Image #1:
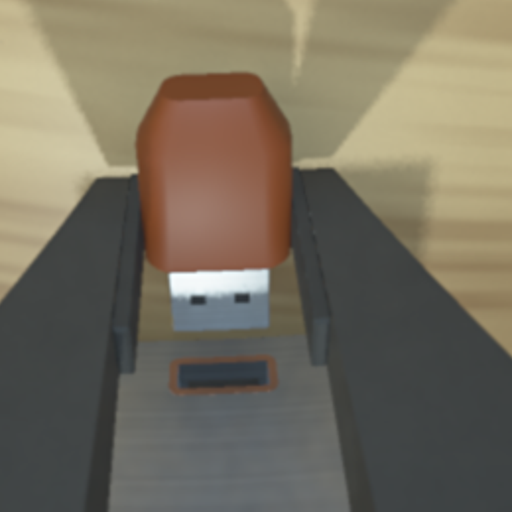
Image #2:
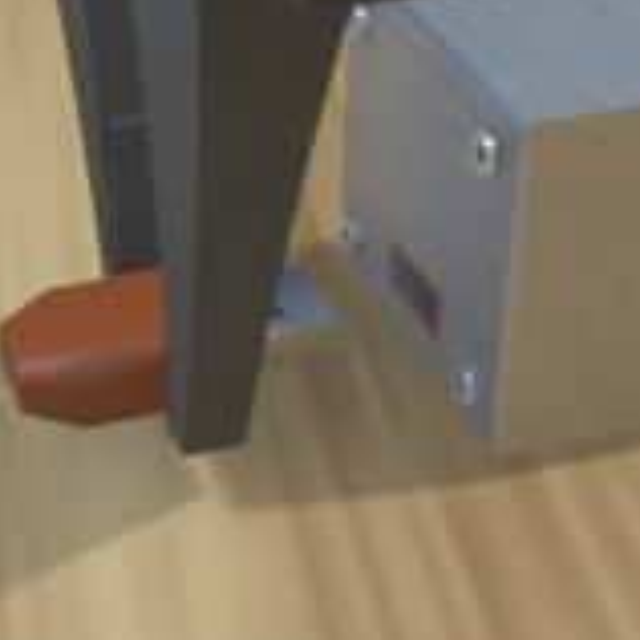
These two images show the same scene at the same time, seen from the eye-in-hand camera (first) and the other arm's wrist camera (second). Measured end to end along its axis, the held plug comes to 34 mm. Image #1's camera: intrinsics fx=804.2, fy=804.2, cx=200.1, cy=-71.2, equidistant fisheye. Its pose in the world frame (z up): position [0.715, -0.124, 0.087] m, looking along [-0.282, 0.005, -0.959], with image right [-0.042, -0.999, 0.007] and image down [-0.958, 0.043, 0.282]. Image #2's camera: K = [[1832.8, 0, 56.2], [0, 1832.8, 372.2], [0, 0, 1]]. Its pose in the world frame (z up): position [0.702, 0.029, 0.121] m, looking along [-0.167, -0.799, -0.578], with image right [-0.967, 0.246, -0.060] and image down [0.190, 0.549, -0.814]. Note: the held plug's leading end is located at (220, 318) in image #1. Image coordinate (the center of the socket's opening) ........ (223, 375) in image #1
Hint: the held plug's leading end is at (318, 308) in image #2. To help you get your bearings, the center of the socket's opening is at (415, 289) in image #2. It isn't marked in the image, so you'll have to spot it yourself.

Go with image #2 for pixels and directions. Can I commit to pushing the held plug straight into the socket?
Yes. It's lined up and straight, so guide it straight in.

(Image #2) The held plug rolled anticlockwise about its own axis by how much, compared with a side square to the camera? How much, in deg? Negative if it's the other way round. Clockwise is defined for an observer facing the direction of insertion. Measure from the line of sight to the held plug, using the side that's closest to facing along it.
-36
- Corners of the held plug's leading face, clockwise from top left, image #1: (173, 308), (266, 304), (269, 328), (173, 332)
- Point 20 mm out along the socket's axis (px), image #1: (218, 267)
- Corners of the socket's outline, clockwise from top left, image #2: (393, 242), (439, 300), (437, 337), (391, 279)
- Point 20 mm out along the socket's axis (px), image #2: (239, 323)
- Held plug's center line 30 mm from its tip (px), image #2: (47, 361)
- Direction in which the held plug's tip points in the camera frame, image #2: [0.97, -0.19, 0.17]
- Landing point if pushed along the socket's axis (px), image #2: (415, 289)
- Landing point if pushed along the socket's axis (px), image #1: (223, 375)

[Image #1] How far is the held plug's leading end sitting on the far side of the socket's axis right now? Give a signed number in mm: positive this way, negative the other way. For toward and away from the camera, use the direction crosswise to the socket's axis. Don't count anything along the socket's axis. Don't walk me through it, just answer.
0.0
